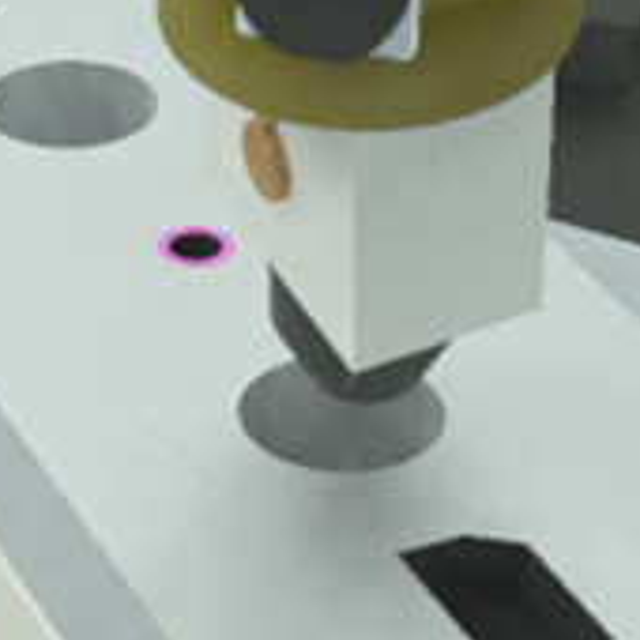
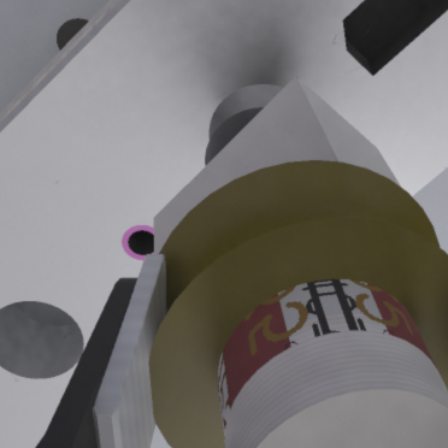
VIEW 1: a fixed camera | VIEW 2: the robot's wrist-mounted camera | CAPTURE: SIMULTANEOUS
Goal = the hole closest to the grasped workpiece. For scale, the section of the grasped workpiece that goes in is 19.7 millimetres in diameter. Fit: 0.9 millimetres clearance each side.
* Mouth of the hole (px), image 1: (341, 412)
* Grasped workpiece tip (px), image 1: (366, 365)
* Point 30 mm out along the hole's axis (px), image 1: (351, 160)
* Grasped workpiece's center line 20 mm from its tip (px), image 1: (367, 214)
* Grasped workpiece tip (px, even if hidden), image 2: (254, 137)
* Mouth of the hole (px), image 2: (263, 134)
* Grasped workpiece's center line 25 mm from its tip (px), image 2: (274, 208)
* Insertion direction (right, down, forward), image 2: [-0.03, -0.35, 0.94]
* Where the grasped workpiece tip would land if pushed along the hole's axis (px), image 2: (254, 125)
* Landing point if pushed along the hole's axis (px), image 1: (364, 407)
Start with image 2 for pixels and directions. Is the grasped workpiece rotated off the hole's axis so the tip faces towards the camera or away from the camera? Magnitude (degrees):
1.1° away
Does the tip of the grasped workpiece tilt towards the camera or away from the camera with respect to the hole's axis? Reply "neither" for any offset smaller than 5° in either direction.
neither
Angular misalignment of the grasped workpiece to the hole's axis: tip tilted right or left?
Left
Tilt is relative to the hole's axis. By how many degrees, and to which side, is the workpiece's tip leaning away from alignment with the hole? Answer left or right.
8.7 degrees, left
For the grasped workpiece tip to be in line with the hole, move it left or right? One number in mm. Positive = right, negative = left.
1.8
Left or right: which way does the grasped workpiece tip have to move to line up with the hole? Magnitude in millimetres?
1.8 mm right
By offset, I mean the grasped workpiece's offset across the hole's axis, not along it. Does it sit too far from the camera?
No.
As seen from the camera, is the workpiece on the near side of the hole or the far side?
near
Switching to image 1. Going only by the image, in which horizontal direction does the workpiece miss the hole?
Rightward
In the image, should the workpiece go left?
Yes
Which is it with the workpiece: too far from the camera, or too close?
Too far from the camera, 1.1 mm.
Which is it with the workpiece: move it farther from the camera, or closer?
Move it closer to the camera, 1.1 mm.
